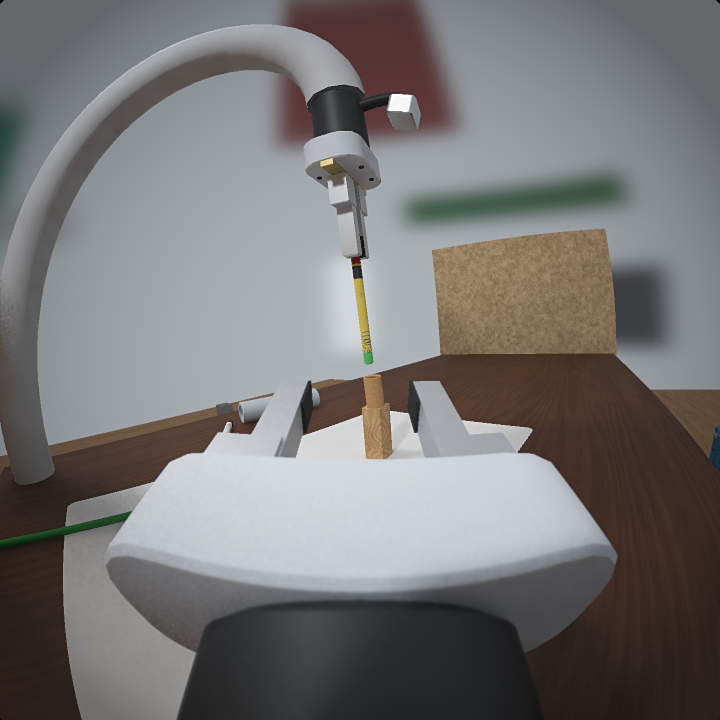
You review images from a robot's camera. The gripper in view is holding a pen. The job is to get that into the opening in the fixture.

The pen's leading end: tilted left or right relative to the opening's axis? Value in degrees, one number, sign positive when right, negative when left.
0.2
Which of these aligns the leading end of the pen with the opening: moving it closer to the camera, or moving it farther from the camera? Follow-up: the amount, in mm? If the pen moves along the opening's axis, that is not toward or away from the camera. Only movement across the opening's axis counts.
Can't tell exactly from this view: somewhere between 9.0 mm closer and 9.0 mm farther. A closer look or another angle would help.
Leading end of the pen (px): x=368, y=363
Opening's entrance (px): x=372, y=376
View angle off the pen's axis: 79.4 degrees
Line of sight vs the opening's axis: 77.2 degrees
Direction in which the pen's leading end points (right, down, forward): [0.13, 0.98, 0.17]
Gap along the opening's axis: 13.0 mm
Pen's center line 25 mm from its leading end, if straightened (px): x=365, y=337
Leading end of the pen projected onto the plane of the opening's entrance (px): x=370, y=376
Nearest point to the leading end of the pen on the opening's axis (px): x=370, y=363
